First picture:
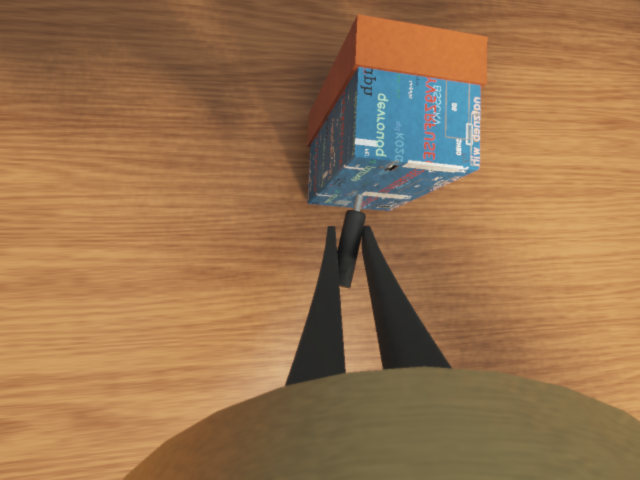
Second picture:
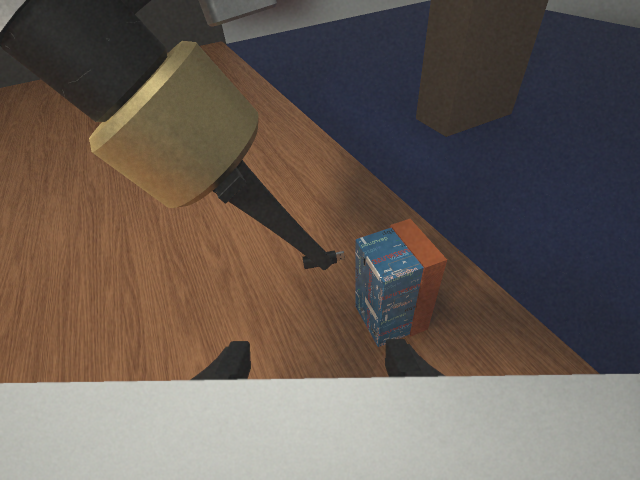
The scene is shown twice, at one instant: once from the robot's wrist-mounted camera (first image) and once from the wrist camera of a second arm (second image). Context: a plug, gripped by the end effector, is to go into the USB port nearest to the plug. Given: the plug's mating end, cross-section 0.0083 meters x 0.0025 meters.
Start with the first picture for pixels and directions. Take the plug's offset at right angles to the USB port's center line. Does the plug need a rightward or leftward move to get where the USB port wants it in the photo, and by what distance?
Rightward, 11.8 mm
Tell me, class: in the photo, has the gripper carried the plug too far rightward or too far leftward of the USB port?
It has carried it too far leftward.
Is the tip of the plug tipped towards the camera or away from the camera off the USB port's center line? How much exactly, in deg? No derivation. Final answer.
3° away
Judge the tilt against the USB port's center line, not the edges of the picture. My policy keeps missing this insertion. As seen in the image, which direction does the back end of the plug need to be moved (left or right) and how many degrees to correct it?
Right, 9 degrees
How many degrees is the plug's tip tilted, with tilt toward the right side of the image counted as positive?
9°
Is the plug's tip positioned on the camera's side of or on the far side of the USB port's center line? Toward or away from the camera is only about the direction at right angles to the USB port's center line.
Camera's side
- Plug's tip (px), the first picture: (359,196)
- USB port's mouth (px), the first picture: (391,167)
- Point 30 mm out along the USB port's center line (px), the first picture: (388,243)
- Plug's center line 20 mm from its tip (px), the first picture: (348,246)
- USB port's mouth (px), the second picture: (364,261)
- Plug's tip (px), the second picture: (343,255)
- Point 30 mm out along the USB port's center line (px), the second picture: (331,273)
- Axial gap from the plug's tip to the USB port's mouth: 12.8 mm
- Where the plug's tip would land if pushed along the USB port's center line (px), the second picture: (357,250)
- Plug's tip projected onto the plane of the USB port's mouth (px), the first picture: (360,163)
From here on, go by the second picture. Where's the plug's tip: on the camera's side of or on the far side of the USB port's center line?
Far side
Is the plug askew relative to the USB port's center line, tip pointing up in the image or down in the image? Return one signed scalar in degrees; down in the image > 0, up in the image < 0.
8
